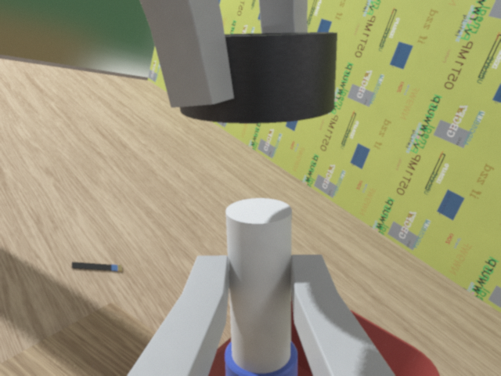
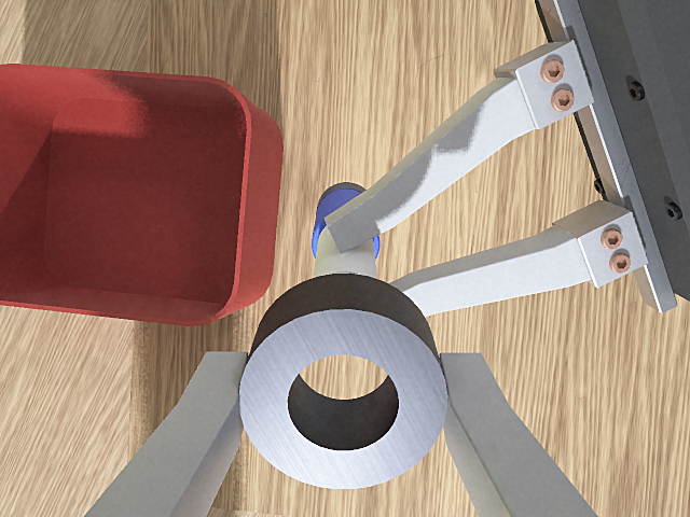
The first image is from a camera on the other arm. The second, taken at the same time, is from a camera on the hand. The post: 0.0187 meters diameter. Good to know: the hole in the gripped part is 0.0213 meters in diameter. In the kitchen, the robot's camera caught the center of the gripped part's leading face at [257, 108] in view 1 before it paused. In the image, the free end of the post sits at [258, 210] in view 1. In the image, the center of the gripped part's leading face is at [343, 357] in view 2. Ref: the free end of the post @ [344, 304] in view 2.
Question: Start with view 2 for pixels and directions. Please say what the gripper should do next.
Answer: It's lined up and straight, so slide it straight on.
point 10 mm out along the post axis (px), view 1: [258, 176]
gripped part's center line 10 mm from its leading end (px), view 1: [256, 69]
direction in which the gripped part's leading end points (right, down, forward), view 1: [0.02, 0.94, 0.34]
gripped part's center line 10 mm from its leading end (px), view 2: [343, 381]
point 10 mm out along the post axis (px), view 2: [344, 320]
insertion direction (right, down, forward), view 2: [0.01, -0.34, 0.94]
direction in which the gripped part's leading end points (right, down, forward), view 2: [0.01, -0.34, 0.94]
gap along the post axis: 29 mm
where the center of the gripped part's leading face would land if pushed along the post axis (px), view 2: [344, 304]
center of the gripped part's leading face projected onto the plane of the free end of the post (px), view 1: [258, 210]
